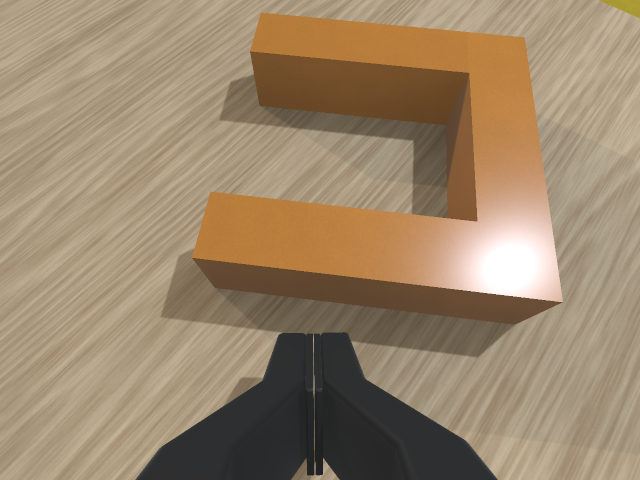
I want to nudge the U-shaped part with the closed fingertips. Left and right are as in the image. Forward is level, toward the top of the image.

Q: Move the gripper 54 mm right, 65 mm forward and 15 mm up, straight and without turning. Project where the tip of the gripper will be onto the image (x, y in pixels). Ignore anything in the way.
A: (491, 141)

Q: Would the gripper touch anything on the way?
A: Yes

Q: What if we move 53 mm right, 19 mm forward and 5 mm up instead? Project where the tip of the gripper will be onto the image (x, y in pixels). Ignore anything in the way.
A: (505, 297)

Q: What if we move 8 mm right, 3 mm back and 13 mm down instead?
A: (339, 384)
